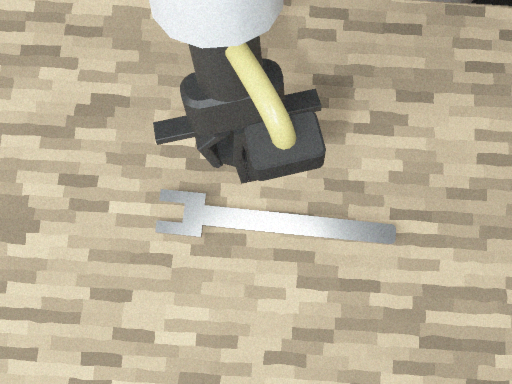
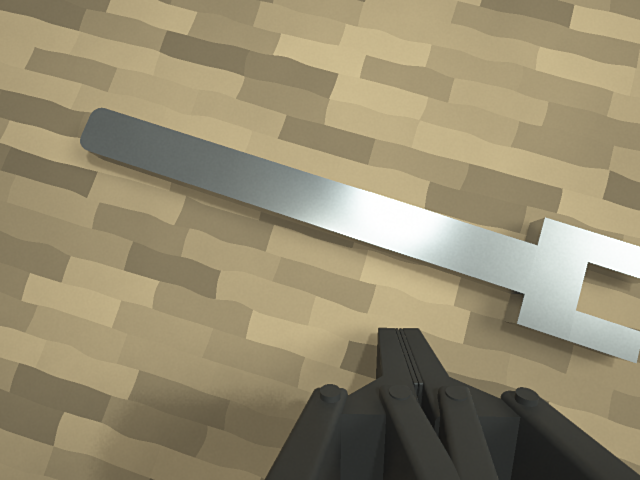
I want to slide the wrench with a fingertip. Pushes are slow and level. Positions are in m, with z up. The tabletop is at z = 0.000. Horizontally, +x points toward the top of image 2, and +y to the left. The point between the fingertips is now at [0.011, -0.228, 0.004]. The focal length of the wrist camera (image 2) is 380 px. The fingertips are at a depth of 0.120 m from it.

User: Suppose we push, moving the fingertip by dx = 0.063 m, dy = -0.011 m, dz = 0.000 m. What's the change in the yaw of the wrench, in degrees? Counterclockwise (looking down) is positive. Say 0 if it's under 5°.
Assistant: 24
